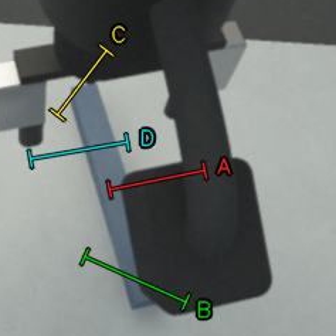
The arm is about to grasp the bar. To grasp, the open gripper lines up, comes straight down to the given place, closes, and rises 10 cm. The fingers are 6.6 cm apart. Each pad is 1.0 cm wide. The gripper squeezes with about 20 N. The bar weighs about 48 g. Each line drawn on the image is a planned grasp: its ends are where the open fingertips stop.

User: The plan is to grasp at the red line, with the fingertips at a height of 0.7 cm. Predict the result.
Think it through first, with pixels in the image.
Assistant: Open fingertips: (109, 189) and (204, 170)
Way in: a finger hits the bar at (104, 178).
Answer: A finger hits the bar on the way in.
